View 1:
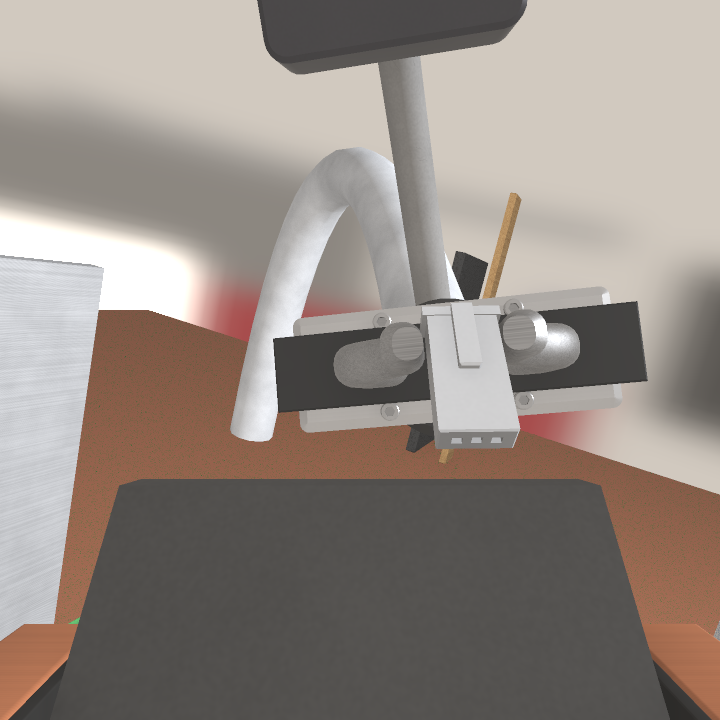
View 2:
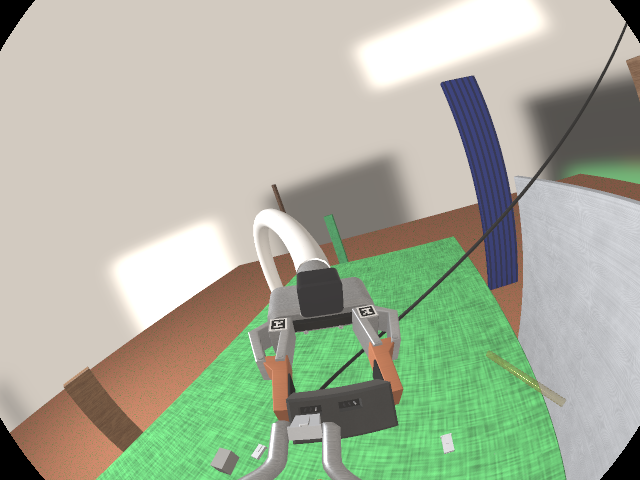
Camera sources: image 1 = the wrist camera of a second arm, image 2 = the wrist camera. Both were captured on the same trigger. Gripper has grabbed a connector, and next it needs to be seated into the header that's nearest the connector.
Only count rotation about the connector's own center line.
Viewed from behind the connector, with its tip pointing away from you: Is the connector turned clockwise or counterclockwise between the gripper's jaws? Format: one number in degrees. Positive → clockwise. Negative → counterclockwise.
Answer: -7

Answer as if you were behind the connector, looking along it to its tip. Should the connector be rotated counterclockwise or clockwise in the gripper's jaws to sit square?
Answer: Clockwise

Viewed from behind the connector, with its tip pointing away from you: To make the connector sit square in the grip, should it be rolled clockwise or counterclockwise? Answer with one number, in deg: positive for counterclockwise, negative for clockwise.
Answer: -7

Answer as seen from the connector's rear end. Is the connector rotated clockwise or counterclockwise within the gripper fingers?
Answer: Counterclockwise
